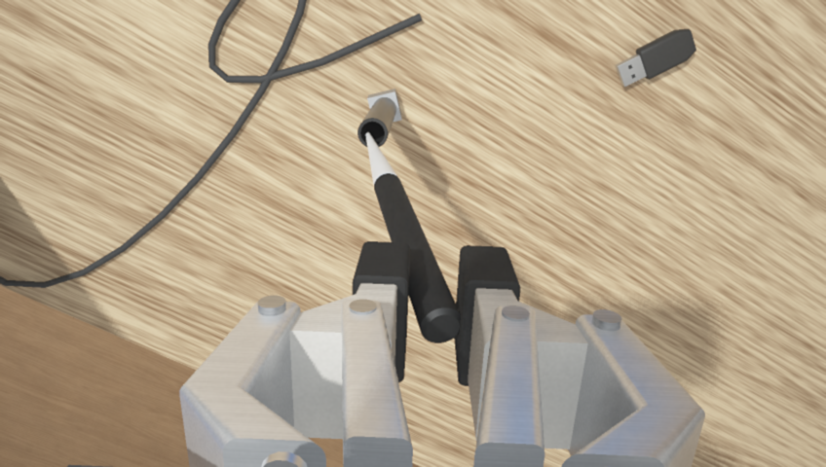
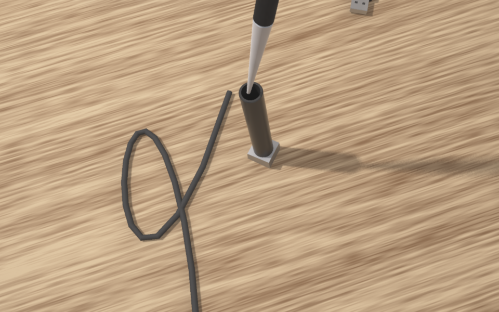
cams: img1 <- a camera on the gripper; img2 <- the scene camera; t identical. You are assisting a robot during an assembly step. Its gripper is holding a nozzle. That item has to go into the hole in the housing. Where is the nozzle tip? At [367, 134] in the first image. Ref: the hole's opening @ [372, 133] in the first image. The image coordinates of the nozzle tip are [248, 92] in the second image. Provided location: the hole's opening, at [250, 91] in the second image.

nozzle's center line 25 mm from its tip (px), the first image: [376, 155]
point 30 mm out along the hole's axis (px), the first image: [365, 148]
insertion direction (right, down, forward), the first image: [0.02, -0.35, 0.93]
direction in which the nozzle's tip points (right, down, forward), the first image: [-0.19, -0.46, 0.87]
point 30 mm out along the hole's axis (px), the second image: [243, 58]
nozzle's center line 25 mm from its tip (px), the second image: [254, 61]
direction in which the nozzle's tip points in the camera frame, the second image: [-0.11, 0.47, 0.88]
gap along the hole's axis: 2 mm
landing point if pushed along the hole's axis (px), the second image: [248, 94]
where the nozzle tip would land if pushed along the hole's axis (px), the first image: [368, 134]
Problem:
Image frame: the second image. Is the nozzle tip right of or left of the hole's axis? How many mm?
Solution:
left, 1 mm
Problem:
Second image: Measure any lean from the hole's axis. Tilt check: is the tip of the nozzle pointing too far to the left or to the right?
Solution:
left
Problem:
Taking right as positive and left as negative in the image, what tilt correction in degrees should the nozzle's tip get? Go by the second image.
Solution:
14°
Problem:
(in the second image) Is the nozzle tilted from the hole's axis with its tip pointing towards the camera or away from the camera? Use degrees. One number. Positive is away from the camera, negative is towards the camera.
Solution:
-2
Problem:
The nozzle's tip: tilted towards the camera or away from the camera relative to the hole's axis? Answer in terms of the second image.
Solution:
towards
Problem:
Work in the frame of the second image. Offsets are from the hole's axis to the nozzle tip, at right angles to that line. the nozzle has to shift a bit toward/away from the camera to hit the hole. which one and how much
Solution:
away, 1 mm
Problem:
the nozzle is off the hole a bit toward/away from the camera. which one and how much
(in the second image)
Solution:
toward, 1 mm
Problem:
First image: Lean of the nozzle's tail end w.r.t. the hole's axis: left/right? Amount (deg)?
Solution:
right, 12°
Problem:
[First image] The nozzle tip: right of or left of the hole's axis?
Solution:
left
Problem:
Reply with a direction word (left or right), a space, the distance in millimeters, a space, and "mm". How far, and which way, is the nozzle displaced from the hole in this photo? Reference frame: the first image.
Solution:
left 2 mm
